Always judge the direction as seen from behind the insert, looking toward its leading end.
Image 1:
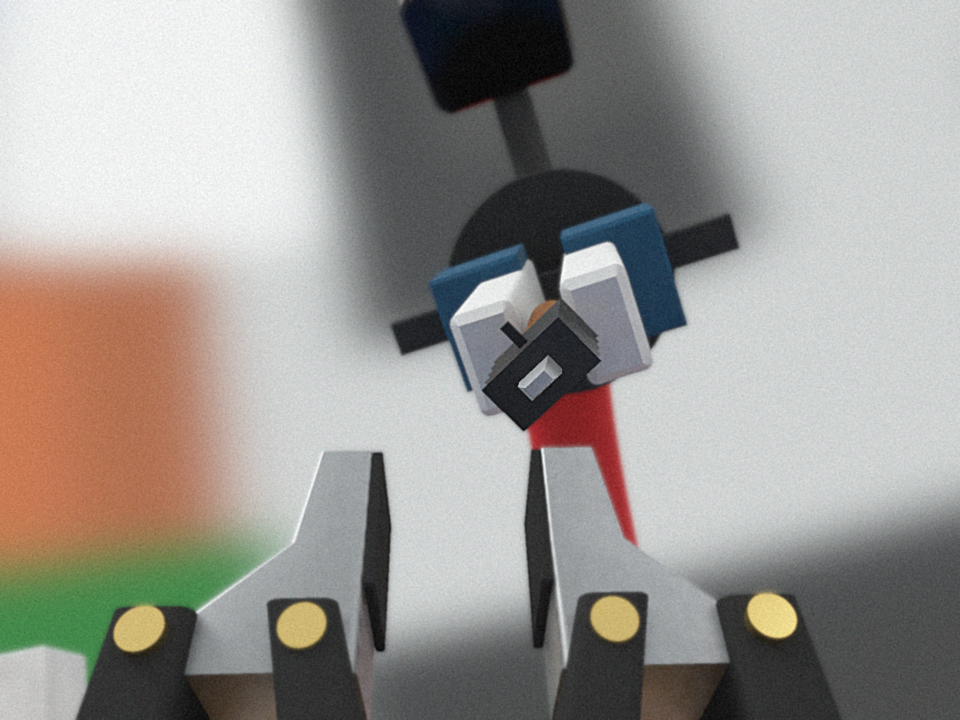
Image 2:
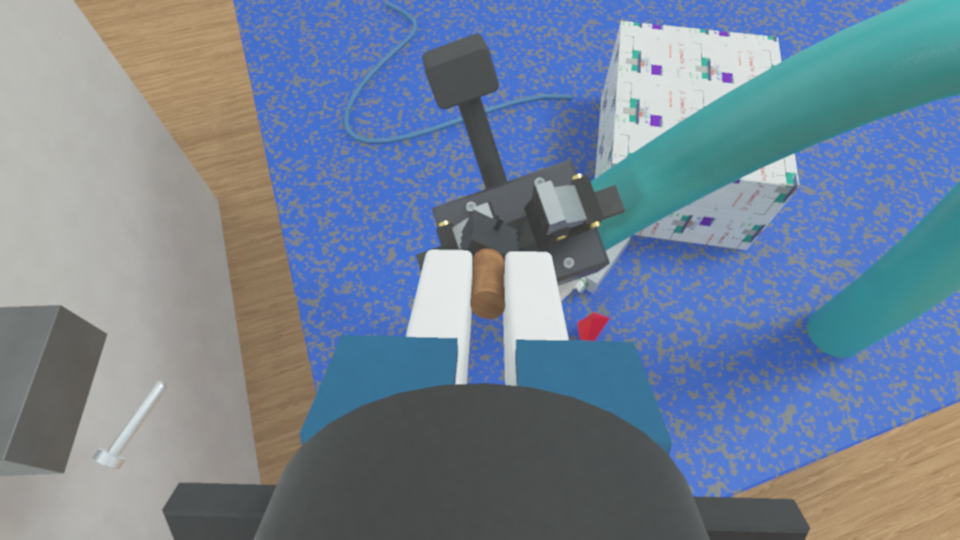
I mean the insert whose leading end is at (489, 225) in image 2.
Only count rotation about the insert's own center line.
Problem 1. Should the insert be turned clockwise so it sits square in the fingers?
no

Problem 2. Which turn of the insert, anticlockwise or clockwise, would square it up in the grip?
anticlockwise
